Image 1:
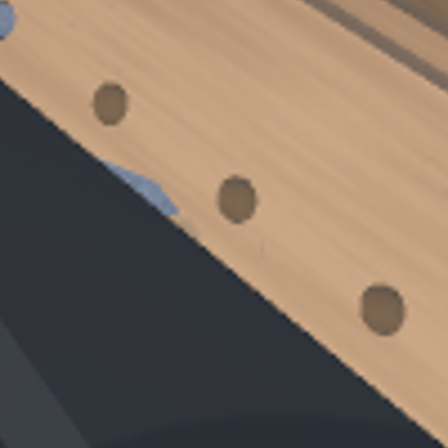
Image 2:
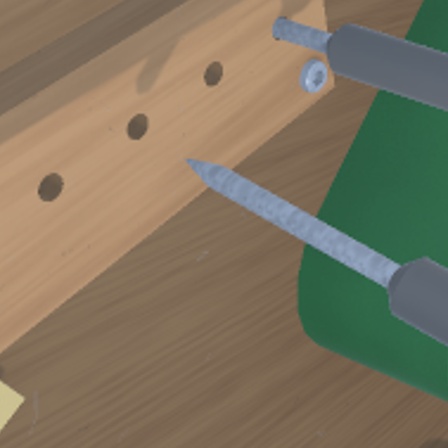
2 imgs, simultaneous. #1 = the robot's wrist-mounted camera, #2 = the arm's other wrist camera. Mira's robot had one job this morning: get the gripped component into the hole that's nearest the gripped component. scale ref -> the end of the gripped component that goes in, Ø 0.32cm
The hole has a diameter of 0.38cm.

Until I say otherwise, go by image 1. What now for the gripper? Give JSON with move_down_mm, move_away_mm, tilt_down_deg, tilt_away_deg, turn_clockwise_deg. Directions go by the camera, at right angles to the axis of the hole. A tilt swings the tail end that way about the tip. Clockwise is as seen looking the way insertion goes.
{"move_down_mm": -1.7, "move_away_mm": 2.3, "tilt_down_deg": 6, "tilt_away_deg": 6, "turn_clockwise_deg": 0}
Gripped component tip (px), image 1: (175, 211)
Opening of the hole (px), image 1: (236, 199)
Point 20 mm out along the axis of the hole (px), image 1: (83, 172)
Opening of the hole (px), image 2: (137, 126)
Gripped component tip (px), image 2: (187, 160)
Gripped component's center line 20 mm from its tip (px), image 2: (310, 229)
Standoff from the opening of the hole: 11 mm
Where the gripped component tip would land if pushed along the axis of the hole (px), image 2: (121, 134)
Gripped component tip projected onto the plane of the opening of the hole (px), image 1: (259, 225)
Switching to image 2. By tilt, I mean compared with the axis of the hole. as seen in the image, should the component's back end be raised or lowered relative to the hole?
it should be raised.
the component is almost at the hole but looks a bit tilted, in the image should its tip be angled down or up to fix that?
its tip should be angled down.
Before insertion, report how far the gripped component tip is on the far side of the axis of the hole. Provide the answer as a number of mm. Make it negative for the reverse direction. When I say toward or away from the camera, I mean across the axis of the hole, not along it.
-2
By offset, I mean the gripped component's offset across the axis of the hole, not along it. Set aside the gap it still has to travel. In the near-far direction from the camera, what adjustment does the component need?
Move it farther from the camera.
